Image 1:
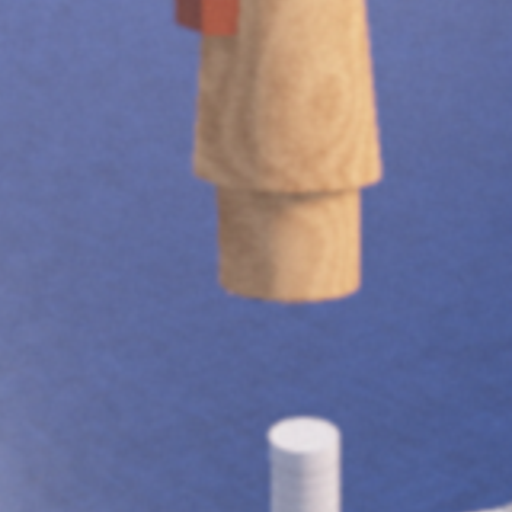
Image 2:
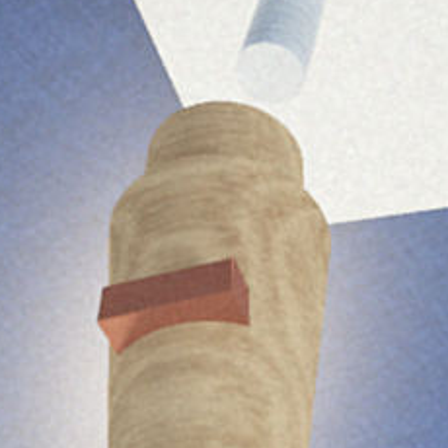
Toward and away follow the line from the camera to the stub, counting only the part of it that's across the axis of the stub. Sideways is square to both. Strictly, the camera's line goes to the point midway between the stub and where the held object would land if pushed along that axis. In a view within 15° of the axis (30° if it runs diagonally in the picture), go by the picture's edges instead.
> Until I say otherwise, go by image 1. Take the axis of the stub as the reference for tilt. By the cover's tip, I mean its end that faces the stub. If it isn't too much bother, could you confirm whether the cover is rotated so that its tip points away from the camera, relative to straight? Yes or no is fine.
No

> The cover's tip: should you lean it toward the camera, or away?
away

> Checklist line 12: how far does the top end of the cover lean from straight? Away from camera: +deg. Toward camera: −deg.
9°

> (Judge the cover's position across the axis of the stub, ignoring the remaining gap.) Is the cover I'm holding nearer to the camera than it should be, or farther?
It's nearer than it should be.

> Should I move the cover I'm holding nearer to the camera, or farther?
I should move it farther.

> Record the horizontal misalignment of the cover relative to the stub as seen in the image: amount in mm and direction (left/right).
1.6 mm left

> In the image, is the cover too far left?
Yes

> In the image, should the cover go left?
No
